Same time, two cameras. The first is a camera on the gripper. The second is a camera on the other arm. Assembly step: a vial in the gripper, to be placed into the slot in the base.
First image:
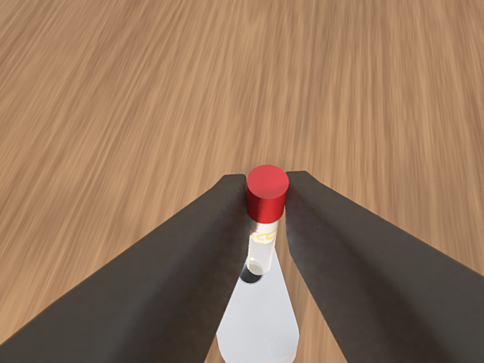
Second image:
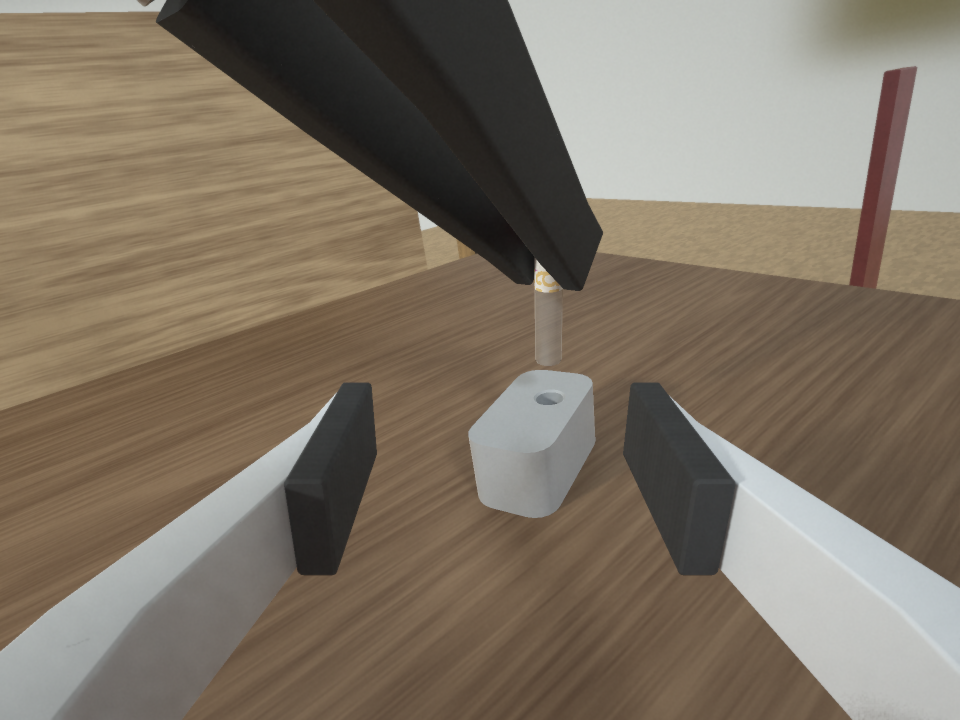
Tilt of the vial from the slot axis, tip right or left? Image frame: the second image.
left
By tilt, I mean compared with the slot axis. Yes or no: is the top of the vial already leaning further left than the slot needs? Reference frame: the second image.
no
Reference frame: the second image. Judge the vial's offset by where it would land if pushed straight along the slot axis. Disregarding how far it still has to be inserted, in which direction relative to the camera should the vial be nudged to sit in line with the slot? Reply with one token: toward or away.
away
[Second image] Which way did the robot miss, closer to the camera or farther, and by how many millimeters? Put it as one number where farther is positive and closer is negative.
-6 mm
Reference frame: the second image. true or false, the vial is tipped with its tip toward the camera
false
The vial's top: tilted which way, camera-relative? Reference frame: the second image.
Toward the camera.
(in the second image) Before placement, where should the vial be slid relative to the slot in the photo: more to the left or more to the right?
It should be slid more to the left.
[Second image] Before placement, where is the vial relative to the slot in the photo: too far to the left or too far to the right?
It's too far to the right.
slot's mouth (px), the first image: [250, 270]
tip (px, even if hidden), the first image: [258, 264]
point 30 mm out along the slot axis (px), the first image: [246, 242]
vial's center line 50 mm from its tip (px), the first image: [266, 196]
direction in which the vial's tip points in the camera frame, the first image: [-0.01, 0.57, 0.82]
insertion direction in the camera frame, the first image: [0.07, 0.55, 0.83]
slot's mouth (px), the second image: [549, 397]
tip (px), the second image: [548, 360]
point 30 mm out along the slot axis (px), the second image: [543, 327]
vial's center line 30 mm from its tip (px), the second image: [548, 283]
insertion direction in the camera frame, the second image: [0.13, 0.90, 0.42]
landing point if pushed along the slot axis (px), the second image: [551, 405]
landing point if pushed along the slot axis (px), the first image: [260, 280]
